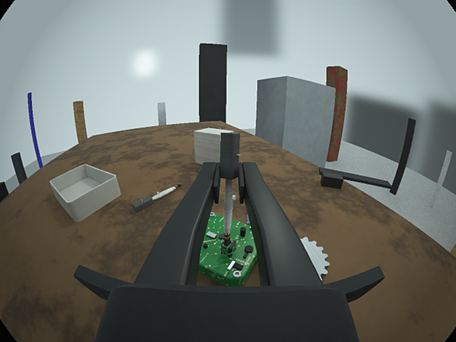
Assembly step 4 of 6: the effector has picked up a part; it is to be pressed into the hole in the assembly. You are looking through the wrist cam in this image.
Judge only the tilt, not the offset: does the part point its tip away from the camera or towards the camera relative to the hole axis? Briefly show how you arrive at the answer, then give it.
Tip at [226, 244]
50 mm back along its center line: [228, 186]
If it were straight, that would be at [227, 191]
The difference has a component of 5.8 px away from the camera
At about 0.76 px/mm, that's 5.8 / 0.76 = 7.6 mm
Its top leans asin(7.6 / 50) = 9° that way, so its tip points towards the camera
Answer: towards

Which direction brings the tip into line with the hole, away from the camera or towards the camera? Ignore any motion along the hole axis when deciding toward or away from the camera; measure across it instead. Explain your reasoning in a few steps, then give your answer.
Tip at [226, 244], hole at [228, 242]
Gap along the axis ≈ 0.5 mm
Pushed straight in, it lands at [226, 244]
Its miss has a component of 2.3 px towards the camera
Scale that way ≈ 0.9 px/mm
Offset = 2.3 / 0.9 = 2.6 mm
Answer: away

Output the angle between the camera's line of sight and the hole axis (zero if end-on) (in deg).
42°
